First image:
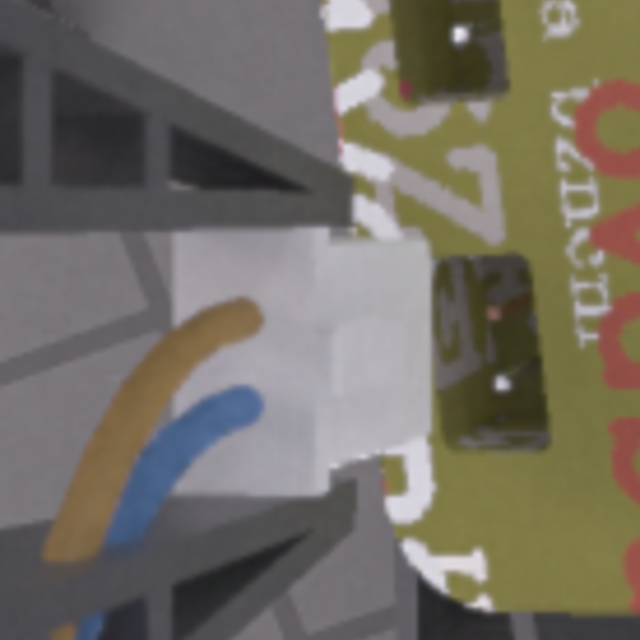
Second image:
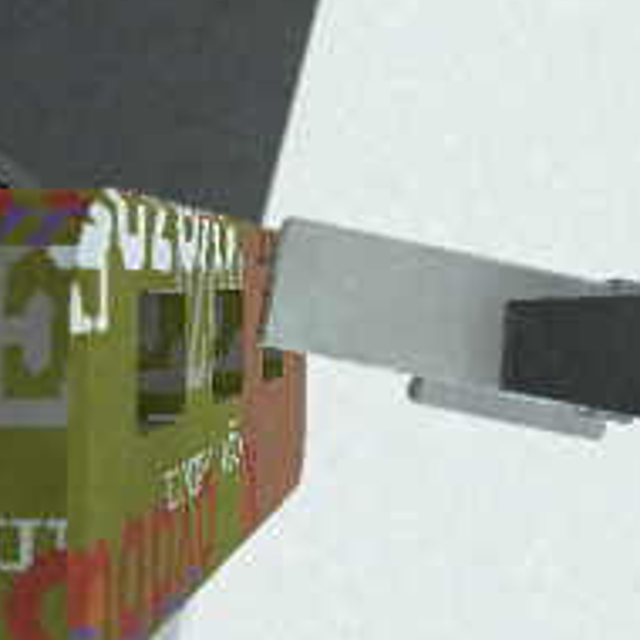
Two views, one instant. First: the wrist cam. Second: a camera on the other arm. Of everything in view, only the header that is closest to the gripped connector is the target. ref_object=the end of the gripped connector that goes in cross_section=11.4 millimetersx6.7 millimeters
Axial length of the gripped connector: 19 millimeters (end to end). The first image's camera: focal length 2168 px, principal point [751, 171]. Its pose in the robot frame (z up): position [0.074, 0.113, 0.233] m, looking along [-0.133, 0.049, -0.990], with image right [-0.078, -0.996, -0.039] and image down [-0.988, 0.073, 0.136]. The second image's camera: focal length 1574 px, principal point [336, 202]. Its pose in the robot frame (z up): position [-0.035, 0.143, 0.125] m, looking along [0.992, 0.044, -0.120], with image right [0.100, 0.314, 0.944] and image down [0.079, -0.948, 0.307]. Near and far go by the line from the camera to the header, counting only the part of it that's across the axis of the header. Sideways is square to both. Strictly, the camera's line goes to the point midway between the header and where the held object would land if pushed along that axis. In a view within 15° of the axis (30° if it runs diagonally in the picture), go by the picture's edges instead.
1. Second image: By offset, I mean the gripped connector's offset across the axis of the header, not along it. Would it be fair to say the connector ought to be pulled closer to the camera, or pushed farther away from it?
pulled

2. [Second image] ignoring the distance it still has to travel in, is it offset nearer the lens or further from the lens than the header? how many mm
further from the lens, 2.2 mm

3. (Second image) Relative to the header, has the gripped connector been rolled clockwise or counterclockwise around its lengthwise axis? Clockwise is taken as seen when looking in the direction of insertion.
Clockwise

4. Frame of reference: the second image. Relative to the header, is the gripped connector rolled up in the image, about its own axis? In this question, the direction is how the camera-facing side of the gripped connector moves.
Yes

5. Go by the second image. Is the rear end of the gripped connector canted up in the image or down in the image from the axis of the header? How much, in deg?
Down, 11°

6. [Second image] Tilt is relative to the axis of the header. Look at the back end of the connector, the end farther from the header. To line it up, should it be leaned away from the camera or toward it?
Toward it

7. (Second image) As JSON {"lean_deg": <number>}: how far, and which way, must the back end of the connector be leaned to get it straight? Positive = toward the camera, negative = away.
{"lean_deg": 9}
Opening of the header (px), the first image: [486, 354]
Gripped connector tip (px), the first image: [375, 338]
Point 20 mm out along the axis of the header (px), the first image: [304, 445]
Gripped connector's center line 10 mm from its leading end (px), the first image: [312, 349]
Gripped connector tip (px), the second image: [268, 282]
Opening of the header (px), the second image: [162, 358]
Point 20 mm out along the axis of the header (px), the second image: [544, 361]
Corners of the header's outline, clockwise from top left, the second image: [137, 290], [185, 289], [184, 418], [136, 438]
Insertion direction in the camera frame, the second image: [-0.99, 0.00, 0.10]
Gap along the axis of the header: 5.3 mm
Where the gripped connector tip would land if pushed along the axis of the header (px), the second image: [172, 281]
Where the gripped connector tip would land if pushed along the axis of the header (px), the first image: [420, 318]
